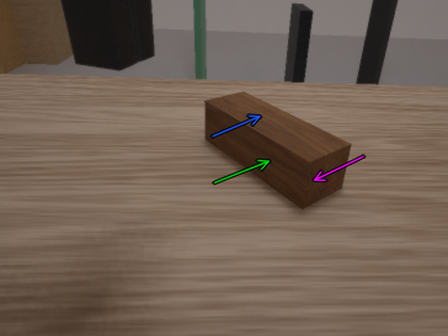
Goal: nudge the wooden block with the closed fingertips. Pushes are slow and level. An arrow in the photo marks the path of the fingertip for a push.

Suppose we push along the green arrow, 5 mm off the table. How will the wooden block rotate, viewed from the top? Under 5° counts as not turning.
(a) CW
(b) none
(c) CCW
c
